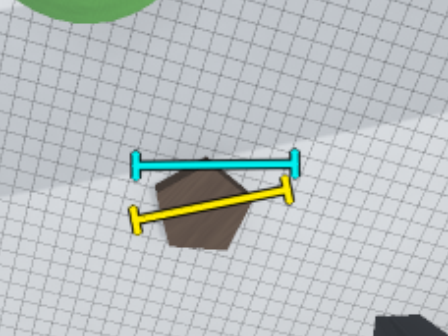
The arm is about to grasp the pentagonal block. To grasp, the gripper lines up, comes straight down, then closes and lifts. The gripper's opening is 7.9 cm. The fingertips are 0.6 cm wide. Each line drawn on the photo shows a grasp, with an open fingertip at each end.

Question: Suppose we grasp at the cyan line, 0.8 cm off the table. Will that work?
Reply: No
